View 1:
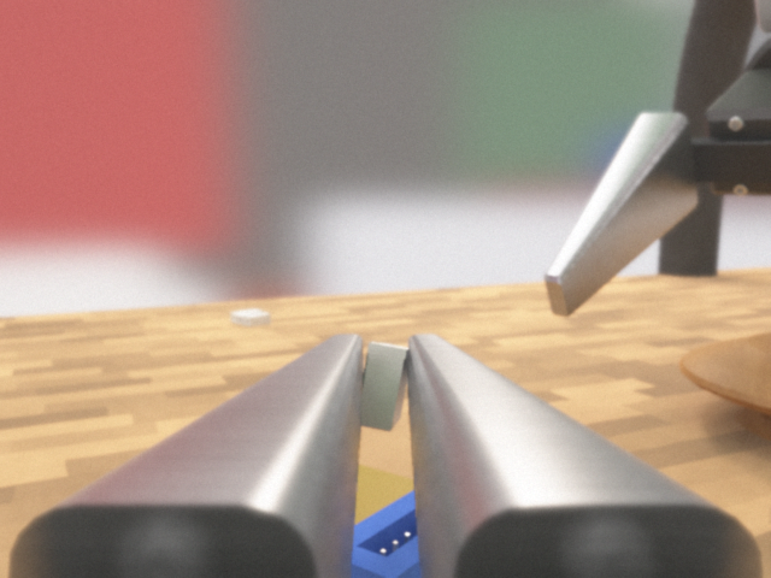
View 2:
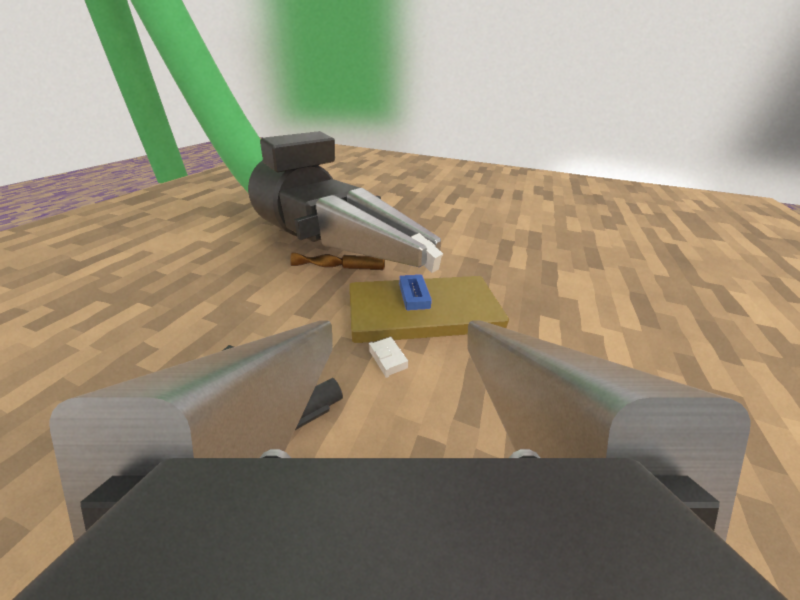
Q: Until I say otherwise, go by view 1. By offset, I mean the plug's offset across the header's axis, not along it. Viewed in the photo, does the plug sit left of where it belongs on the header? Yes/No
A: Yes
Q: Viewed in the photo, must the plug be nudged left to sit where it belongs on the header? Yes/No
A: No
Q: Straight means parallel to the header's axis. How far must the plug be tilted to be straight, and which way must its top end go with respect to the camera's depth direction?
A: 12 degrees, top end toward the camera
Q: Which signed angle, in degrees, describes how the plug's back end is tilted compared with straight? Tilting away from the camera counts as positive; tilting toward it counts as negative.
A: +12°
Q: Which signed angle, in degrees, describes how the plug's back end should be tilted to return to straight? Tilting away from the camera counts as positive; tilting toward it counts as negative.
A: -12°
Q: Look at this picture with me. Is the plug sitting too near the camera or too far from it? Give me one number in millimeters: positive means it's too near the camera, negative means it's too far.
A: -2.4 mm
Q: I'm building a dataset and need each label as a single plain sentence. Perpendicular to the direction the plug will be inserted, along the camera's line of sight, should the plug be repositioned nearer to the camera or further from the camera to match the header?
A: It should be repositioned nearer to the camera.
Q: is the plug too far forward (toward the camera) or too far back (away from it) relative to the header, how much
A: too far back, 2.4 mm
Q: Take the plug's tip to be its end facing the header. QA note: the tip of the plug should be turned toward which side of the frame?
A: Right
